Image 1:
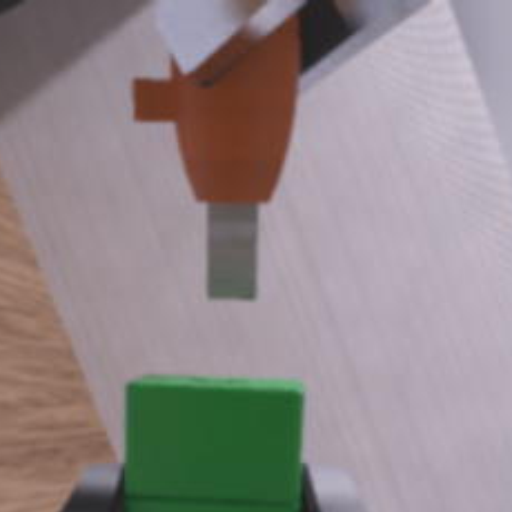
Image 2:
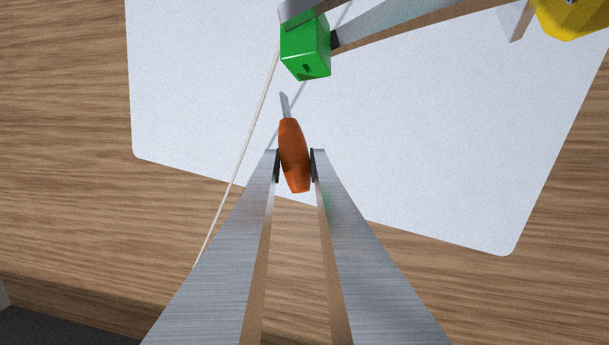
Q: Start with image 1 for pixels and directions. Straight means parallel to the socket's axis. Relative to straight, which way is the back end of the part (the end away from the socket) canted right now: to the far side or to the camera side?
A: Camera side
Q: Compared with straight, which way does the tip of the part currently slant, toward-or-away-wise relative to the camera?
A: Away from the camera
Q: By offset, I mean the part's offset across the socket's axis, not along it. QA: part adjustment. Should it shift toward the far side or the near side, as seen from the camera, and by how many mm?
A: Near side, 10 mm
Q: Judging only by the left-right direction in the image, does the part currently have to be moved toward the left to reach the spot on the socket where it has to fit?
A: Yes
